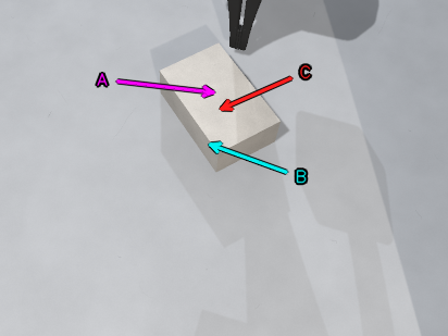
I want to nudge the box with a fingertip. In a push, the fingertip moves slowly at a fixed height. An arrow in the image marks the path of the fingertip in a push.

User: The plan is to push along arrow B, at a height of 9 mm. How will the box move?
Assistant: It slides, and turns clockwise by about 25° (seen from above).
